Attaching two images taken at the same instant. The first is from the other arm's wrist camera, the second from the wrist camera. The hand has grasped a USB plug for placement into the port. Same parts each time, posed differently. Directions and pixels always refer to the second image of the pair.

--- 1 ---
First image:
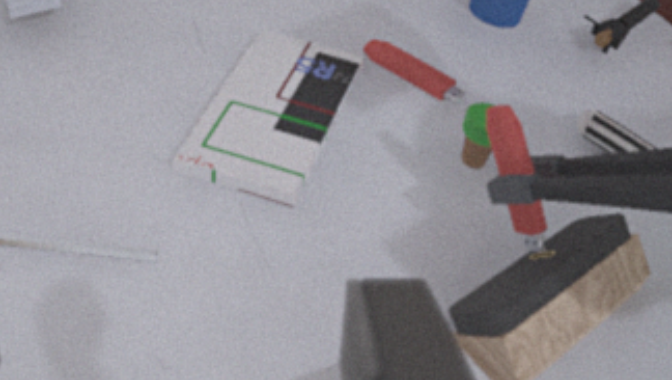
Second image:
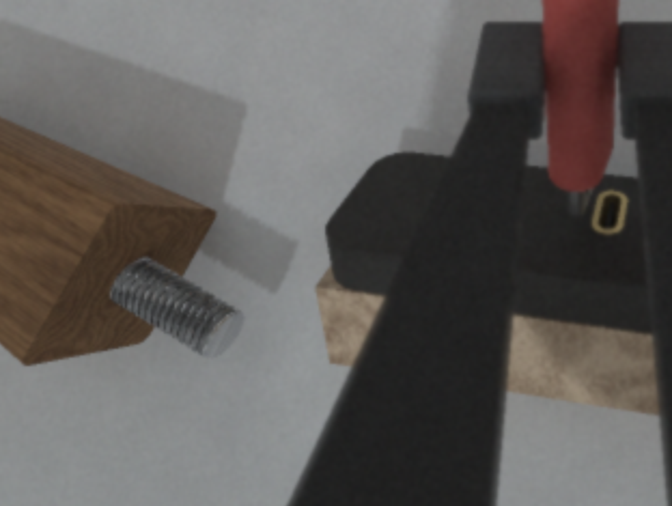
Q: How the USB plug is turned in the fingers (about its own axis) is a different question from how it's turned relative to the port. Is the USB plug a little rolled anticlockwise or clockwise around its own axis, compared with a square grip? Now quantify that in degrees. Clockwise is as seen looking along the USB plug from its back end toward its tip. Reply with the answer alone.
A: clockwise, 16°

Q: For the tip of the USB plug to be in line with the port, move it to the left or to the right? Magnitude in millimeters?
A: right, 4 mm

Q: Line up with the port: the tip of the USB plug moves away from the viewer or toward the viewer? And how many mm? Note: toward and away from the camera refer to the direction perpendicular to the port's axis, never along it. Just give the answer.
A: away, 2 mm
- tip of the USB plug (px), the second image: [581, 196]

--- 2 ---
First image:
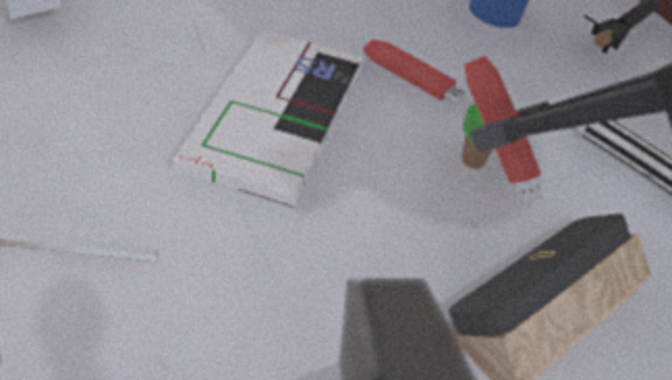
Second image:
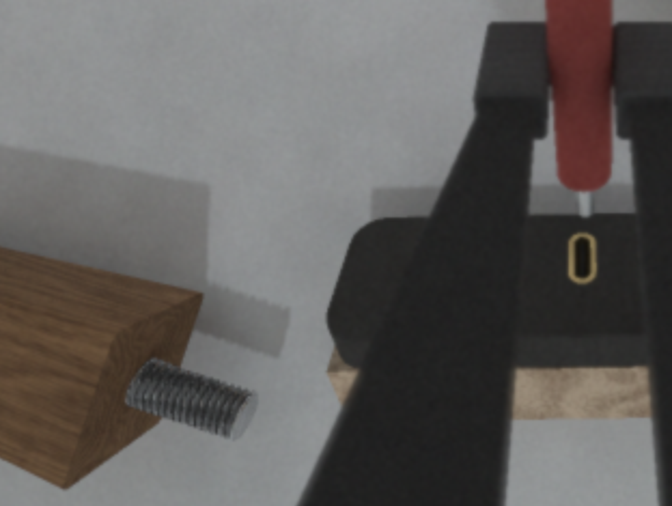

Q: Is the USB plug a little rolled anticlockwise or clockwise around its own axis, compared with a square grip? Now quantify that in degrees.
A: clockwise, 4°

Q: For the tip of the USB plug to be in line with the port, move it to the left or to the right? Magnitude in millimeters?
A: left, 1 mm

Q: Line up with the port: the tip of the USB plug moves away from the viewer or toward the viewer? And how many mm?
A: away, 4 mm
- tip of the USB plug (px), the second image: [586, 196]

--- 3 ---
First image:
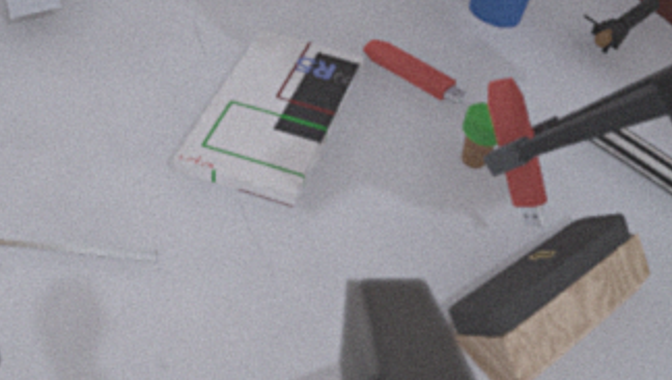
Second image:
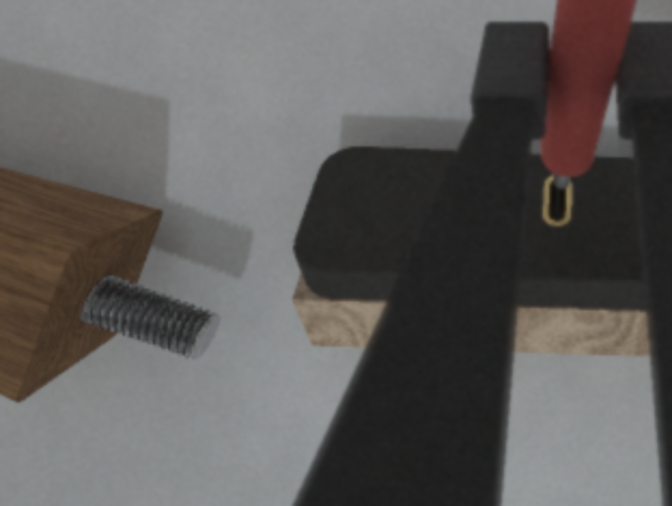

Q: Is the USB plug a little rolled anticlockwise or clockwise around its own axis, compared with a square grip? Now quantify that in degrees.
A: anticlockwise, 5°

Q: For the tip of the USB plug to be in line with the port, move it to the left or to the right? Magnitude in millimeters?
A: 0 mm

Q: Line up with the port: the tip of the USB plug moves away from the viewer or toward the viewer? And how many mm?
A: away, 2 mm
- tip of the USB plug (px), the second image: [560, 165]

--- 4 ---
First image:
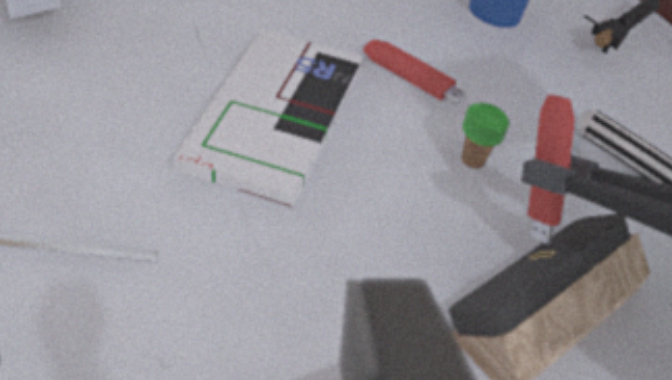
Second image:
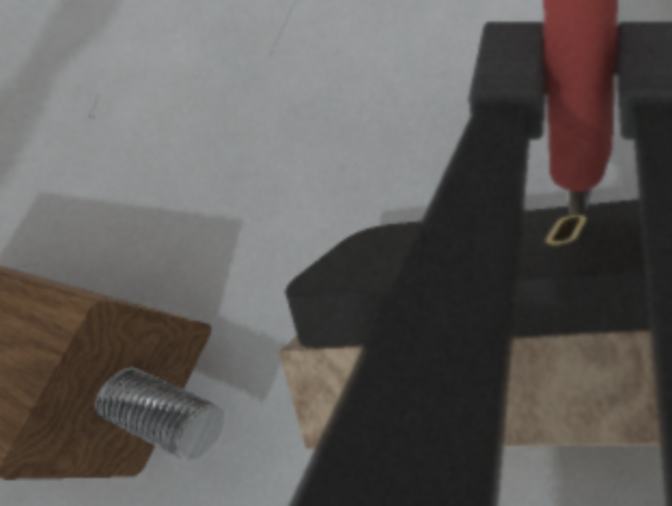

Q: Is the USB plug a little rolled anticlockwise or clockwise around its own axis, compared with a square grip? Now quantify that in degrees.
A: clockwise, 14°

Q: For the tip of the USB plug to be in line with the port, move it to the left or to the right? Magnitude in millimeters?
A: left, 3 mm

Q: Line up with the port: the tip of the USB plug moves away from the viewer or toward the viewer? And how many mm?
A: 0 mm
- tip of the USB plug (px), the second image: [582, 196]
